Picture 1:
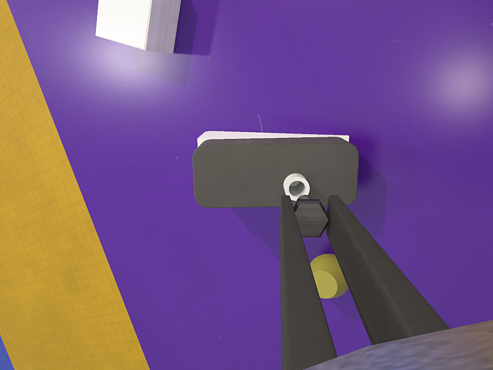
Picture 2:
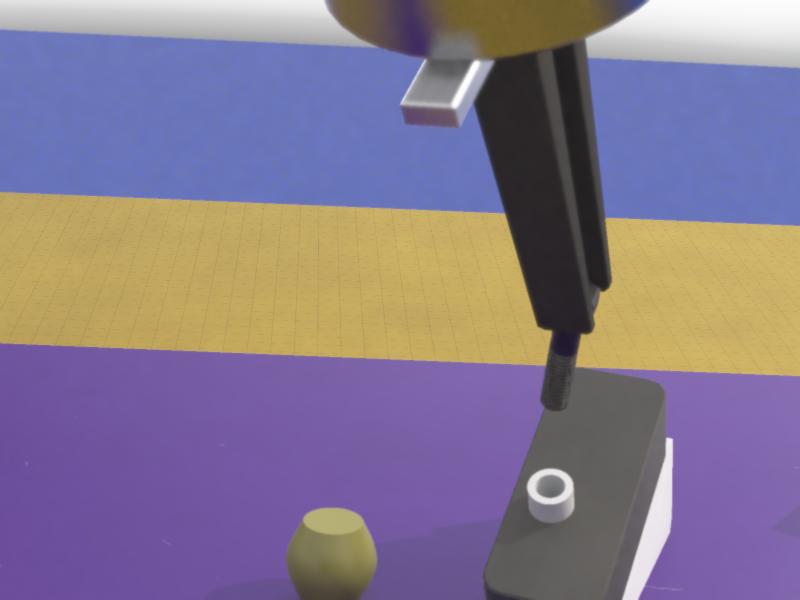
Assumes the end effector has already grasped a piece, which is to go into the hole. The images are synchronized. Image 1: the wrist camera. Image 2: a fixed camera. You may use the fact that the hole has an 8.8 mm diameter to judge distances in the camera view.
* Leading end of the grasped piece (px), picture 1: (304, 203)
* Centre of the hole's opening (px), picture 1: (297, 188)
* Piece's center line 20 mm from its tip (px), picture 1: (306, 210)
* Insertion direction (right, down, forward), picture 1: [0.02, -0.23, 0.97]
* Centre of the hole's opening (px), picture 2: (550, 486)
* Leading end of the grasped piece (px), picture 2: (554, 401)
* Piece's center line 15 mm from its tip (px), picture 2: (561, 362)
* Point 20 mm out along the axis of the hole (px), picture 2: (547, 440)
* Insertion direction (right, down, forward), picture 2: [0.10, 0.71, 0.69]
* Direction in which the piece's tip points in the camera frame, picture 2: [-0.07, 0.74, 0.67]
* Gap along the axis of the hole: 36.4 mm
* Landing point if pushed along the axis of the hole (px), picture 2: (559, 486)
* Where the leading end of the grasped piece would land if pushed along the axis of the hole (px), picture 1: (296, 184)
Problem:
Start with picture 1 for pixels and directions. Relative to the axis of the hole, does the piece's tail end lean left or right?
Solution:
Left
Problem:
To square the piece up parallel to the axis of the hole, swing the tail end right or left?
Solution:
Right
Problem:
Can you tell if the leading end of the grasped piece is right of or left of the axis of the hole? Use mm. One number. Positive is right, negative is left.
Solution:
-0.5
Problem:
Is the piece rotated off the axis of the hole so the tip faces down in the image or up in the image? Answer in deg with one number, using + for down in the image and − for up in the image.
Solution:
8
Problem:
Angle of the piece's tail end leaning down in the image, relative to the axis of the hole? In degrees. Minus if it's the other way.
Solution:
-8
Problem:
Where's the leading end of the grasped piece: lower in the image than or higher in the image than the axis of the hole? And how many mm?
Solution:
2.5 mm higher
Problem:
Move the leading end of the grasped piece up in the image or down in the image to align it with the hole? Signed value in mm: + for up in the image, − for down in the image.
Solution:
-2.5
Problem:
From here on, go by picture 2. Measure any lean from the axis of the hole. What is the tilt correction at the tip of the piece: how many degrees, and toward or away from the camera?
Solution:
2° away from the camera
